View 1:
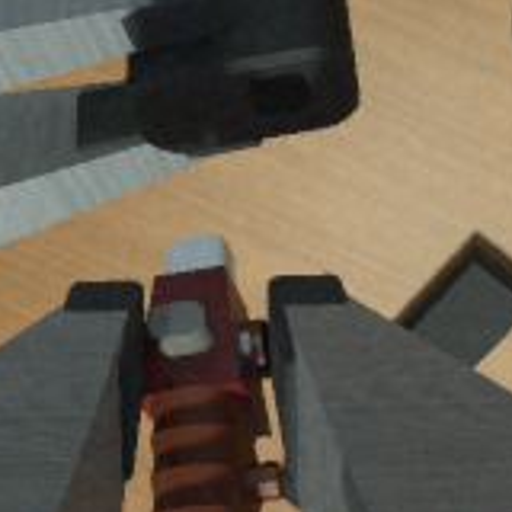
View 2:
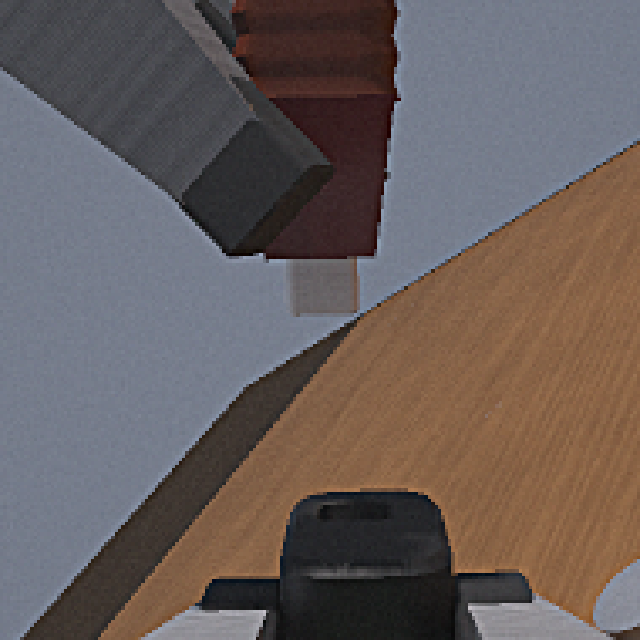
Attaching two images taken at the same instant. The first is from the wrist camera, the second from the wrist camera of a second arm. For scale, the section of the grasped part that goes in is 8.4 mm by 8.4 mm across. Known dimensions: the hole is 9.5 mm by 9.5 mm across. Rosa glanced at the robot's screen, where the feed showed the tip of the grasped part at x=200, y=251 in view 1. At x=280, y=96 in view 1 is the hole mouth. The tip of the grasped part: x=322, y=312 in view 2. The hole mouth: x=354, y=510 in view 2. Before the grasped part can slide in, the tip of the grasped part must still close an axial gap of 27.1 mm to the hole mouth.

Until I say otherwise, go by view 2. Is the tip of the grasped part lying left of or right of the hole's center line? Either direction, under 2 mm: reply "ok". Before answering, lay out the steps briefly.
Tip at x=322, y=312, hole at x=354, y=510
Gap along the axis ≈ 27.1 mm
Pushed straight in, it lands at x=329, y=537
Its miss has a component of 26.2 px left
Scale that way ≈ 7.98 px/mm
Offset = 26.2 / 7.98 = 3.3 mm
=> left
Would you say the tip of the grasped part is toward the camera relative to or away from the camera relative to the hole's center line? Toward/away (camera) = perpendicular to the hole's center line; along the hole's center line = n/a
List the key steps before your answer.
View 2: tip at x=322, y=312, hole at x=354, y=510
View 1: tip at x=200, y=251, hole at x=280, y=96
Let g be the gap along the axis, d the offset away from view 2's camera, and s the offset to the right in view 2
s ≈ -3.3 mm
In view 2 it looks 23.1 mm out along the axis: 0.97 g + 0.25 d = 23.1
In view 1 it looks -12.8 mm across the axis (right is positive): 0.98 d + 0.18 s = -12.8
Solving: g = 27.0 mm, d = -12.5 mm
=> toward
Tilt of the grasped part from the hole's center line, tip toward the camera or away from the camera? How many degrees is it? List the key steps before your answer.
If it were straight, the grasped part would be seen about 85° from end-on
It's seen about 85° from end-on
Its back end leans 85 - 85 = 0°
=> 0°
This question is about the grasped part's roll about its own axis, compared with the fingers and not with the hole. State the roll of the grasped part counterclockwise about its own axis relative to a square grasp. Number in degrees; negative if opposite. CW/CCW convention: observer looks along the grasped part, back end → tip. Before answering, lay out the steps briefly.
Across its tip, its midline runs from x=288, y=313 to x=356, y=311
Square in the fingers, that would run from x=290, y=312 to x=355, y=312
So it's rolled about 14° counterclockwise
=> +14
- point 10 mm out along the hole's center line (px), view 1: x=284, y=149
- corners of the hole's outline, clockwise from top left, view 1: x=242, y=83, x=304, y=72, x=316, y=109, x=256, y=120
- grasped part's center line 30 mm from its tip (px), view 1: x=206, y=463
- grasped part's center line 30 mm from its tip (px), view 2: x=315, y=49
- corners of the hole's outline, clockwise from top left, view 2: x=319, y=502, x=390, y=500, x=392, y=518, x=316, y=520
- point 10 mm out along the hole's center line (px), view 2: x=352, y=434
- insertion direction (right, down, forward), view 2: [0.02, 0.99, 0.14]
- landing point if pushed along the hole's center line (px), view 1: x=196, y=99
